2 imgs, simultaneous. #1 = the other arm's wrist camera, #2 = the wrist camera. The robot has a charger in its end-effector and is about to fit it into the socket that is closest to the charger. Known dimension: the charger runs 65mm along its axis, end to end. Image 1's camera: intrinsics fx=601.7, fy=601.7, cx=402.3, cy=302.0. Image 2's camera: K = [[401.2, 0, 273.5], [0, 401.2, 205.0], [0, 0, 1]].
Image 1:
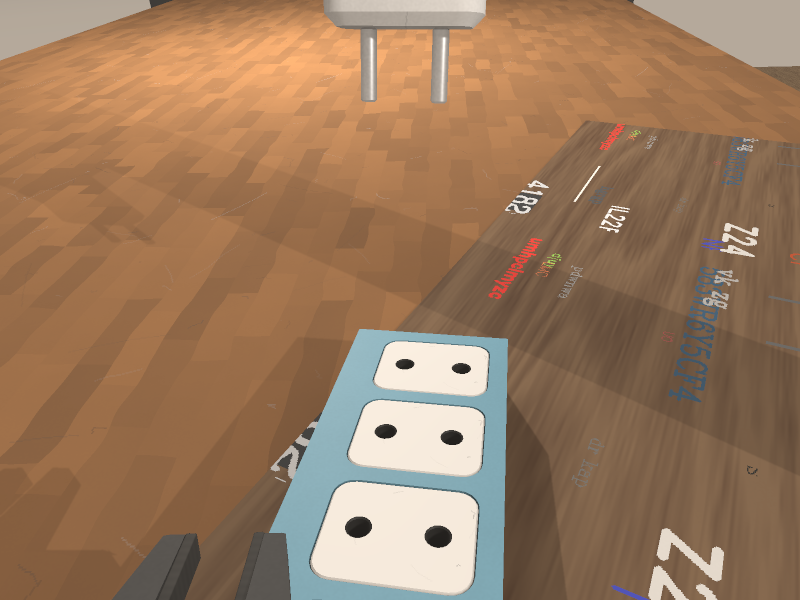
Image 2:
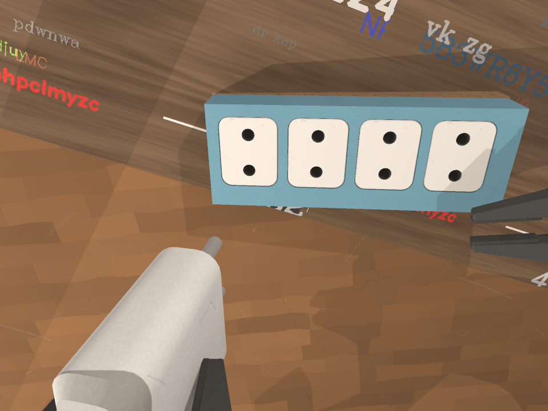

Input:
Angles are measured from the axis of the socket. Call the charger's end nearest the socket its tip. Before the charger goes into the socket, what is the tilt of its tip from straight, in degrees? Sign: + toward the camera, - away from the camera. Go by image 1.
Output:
+8°
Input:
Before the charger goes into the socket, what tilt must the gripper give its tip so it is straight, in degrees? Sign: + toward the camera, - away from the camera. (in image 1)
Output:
-8°
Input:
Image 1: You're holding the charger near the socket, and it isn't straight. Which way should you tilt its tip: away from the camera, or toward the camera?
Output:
away
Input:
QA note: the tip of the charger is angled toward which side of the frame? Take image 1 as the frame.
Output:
Left
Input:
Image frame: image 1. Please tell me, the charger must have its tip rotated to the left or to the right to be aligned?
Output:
To the right.
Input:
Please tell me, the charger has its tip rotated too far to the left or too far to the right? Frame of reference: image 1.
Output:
Too far to the left.
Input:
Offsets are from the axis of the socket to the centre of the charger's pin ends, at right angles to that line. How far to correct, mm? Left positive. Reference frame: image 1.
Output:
-8.3 mm
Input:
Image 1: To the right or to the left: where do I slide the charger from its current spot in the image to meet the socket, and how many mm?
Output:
To the right, 8.3 mm
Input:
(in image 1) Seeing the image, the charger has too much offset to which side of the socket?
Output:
The left
